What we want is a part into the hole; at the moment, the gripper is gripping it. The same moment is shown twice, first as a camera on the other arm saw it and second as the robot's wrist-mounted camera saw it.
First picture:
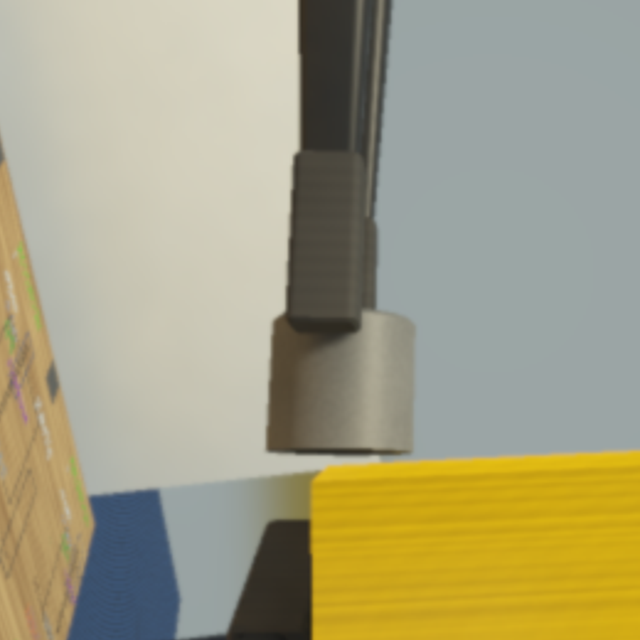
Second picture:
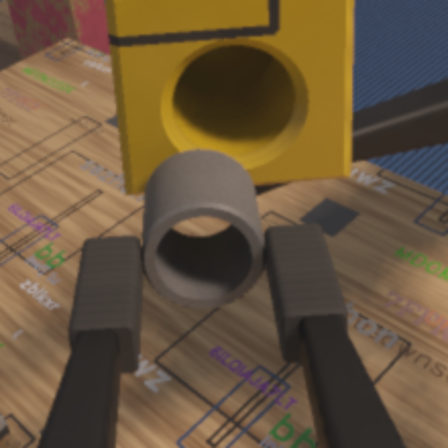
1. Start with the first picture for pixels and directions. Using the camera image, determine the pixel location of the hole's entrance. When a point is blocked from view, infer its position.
[464, 461]
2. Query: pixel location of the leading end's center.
[339, 452]
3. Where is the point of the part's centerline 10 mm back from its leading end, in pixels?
[342, 377]
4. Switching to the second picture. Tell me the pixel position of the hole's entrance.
[235, 106]
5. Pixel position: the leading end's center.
[199, 198]
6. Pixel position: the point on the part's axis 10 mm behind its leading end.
[201, 230]
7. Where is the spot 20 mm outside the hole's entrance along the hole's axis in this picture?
[249, 169]
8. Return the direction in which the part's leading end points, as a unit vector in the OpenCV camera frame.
[-0.02, -0.34, 0.94]
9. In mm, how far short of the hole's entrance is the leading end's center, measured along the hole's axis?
2.1 mm
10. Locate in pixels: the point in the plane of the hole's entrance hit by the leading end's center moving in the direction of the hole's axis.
[198, 192]
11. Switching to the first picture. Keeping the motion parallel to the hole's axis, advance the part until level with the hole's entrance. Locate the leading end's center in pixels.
[340, 467]
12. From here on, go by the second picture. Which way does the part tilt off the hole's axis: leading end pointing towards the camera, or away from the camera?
away
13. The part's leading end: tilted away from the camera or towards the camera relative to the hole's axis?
away
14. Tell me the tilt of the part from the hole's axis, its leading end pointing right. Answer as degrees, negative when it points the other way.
2
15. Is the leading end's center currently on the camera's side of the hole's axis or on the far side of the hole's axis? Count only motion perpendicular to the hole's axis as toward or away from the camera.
far side
